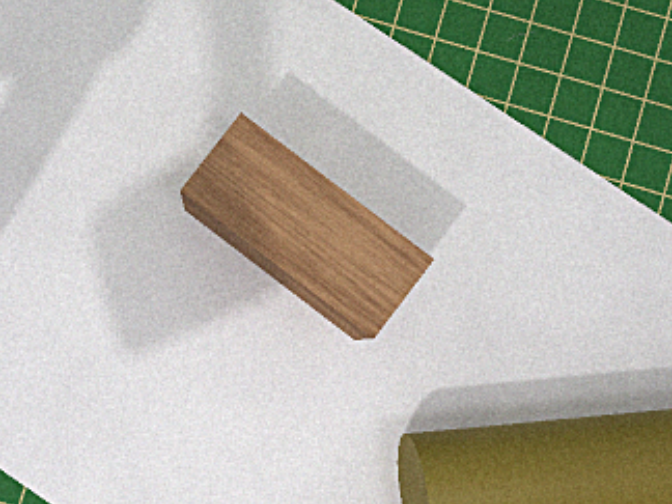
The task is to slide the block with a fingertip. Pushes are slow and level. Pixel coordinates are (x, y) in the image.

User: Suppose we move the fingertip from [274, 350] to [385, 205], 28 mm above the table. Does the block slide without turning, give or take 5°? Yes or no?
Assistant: No
